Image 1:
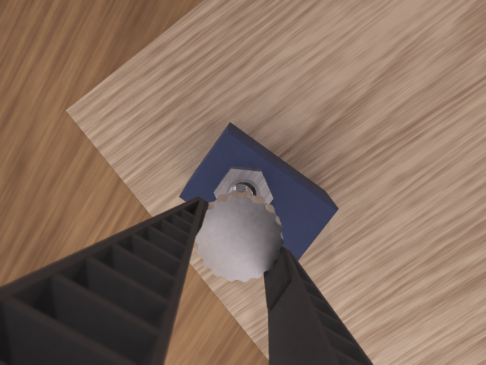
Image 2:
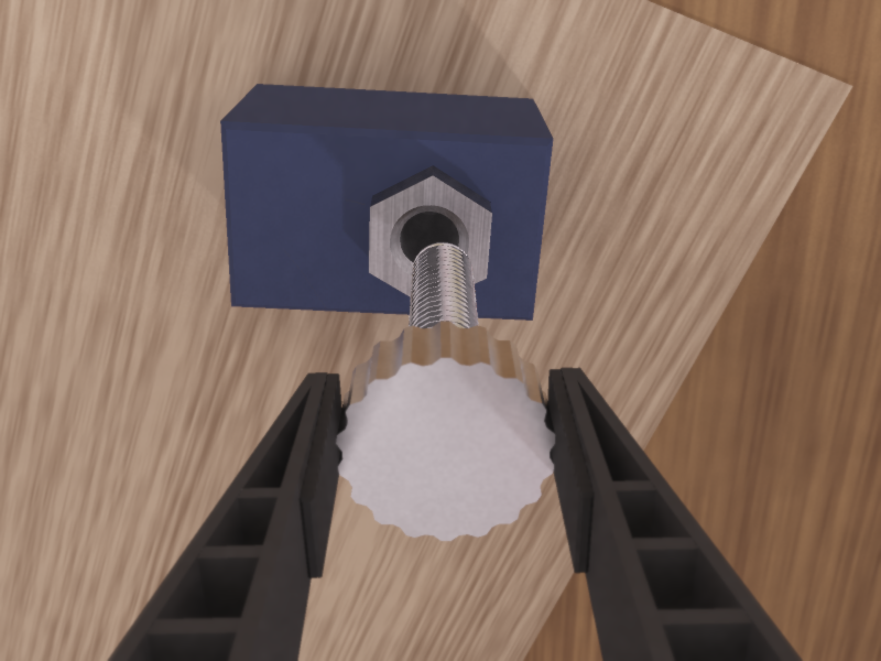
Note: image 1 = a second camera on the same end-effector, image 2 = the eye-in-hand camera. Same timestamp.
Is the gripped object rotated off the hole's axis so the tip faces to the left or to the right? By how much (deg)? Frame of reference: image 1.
0°
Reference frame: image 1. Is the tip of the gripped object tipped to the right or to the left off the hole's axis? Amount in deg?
0°
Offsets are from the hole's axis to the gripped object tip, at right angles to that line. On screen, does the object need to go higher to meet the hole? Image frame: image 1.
No
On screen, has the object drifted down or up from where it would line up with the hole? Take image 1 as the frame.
Up
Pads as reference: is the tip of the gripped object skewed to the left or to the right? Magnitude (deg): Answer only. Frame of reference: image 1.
0°
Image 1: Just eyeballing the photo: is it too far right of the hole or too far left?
It's too far left.
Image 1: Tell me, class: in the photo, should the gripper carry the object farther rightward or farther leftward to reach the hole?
It should carry it farther rightward.
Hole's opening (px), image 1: [243, 195]
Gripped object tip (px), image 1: [240, 196]
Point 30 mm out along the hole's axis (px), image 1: [243, 212]
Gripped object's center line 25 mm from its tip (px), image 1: [239, 210]
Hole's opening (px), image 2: [429, 243]
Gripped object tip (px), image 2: [442, 269]
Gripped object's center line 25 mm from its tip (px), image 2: [443, 326]
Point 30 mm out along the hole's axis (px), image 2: [428, 303]
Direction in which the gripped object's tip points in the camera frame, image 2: [-0.01, -0.45, 0.89]
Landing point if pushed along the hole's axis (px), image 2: [441, 248]
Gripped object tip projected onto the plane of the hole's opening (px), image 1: [240, 190]
